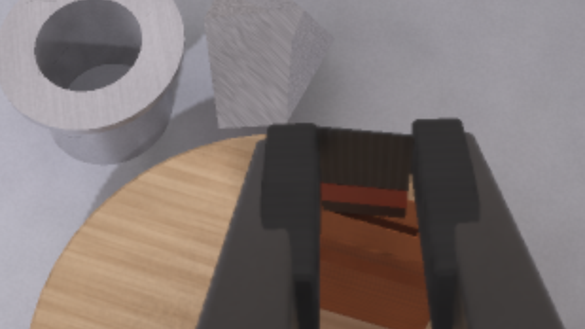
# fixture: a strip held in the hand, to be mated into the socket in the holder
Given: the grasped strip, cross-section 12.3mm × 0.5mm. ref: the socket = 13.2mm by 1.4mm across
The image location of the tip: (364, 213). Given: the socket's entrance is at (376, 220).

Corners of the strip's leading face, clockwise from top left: (323, 207), (405, 215), (404, 218), (323, 210)
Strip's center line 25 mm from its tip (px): (365, 137)
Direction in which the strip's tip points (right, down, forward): [0.00, 0.39, 0.92]
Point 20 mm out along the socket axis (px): (386, 164)
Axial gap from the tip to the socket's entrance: 4.5 mm
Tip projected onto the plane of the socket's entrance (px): (362, 224)
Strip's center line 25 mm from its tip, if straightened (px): (375, 137)
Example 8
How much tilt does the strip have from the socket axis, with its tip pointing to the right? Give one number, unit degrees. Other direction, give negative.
3
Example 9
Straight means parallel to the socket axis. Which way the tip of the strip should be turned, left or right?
It should be turned to the left.
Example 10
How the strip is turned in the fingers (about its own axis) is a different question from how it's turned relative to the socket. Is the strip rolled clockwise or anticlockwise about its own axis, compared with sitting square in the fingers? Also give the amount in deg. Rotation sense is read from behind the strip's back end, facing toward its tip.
Clockwise, 8°
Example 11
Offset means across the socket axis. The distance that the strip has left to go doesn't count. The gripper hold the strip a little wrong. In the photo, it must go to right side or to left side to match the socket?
Right side
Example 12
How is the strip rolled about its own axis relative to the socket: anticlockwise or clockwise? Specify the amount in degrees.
Anticlockwise, 10°
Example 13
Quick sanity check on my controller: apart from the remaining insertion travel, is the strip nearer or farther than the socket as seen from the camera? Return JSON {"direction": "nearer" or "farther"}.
{"direction": "nearer"}
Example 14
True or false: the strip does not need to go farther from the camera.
False
